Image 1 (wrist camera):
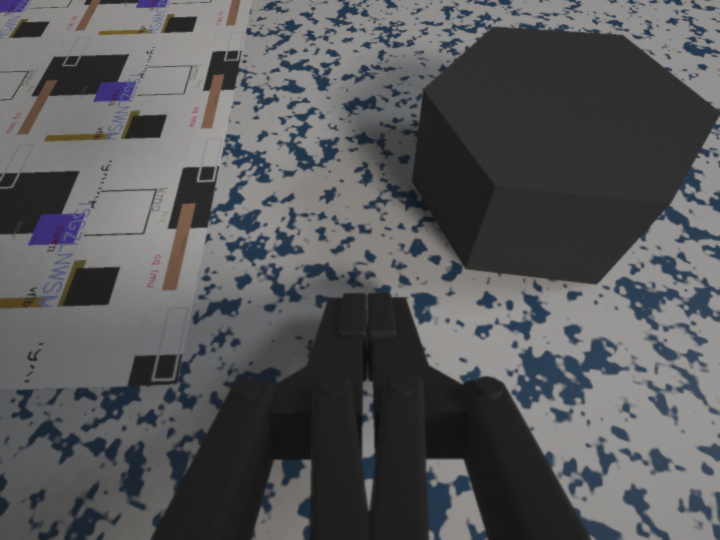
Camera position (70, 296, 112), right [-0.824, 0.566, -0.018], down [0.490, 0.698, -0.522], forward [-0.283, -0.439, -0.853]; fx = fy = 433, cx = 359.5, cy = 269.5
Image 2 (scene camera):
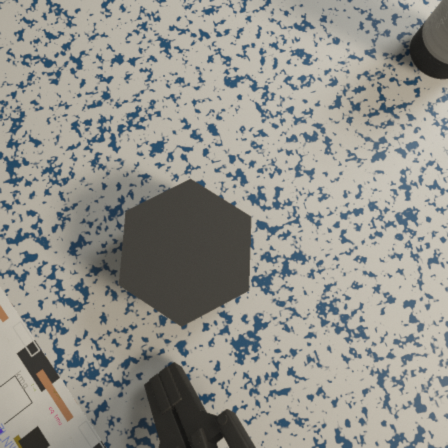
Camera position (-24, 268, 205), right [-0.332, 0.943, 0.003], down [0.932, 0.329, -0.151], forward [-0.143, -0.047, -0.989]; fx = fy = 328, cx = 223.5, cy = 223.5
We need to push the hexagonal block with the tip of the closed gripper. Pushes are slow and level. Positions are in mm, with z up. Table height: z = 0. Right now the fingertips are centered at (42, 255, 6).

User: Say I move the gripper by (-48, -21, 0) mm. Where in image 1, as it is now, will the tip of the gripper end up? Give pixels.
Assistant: (452, 189)

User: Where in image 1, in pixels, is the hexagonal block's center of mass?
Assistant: (543, 152)

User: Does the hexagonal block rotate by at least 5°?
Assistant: Yes
